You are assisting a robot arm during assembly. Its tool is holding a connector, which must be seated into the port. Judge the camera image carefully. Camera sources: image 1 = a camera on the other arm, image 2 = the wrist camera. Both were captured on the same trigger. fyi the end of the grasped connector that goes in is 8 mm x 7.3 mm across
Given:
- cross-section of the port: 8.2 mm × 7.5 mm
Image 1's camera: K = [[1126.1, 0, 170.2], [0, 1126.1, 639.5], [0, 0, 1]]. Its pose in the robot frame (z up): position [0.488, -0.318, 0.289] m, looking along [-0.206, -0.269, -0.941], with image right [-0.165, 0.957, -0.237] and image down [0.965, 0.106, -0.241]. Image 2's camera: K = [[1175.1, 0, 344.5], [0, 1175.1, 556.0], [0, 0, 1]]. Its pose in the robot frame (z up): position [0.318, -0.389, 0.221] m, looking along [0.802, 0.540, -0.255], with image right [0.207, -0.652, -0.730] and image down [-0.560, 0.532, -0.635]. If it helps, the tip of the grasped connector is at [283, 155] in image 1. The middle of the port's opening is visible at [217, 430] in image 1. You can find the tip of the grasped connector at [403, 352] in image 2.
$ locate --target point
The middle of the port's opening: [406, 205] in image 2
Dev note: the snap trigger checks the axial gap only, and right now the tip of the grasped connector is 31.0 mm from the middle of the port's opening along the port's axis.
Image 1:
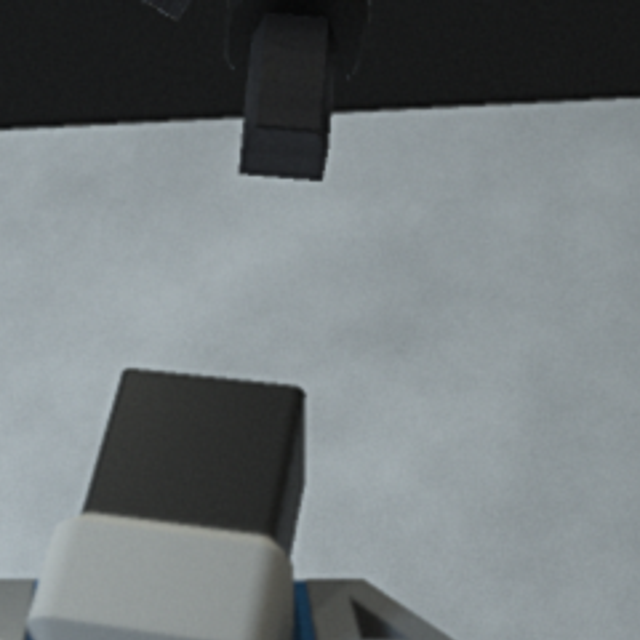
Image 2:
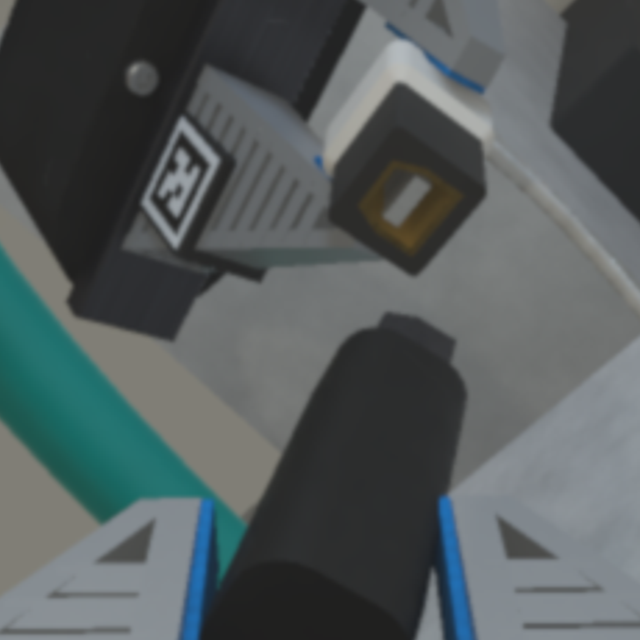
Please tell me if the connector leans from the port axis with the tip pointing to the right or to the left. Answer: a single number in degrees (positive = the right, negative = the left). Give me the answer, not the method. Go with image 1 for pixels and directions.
7.2

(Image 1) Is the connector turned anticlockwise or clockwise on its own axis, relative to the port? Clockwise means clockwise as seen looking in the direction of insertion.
Anticlockwise

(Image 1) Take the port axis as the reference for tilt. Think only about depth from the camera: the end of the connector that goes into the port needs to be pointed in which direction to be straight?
Toward the camera
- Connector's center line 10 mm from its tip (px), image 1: [292, 61]
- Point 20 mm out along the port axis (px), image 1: [261, 244]
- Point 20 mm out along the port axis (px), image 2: [405, 294]
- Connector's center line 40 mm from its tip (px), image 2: [329, 569]
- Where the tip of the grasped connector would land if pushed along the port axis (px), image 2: [406, 205]
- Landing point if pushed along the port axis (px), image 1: [218, 430]

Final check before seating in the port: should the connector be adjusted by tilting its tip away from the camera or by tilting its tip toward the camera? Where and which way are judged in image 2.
It should be adjusted by tilting its tip 11.3° toward the camera.

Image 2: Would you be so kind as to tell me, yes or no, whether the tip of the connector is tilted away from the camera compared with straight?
Yes

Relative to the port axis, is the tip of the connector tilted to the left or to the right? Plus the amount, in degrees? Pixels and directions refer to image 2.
Right, 7.1°

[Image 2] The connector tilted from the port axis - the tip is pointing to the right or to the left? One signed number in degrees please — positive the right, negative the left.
7.1
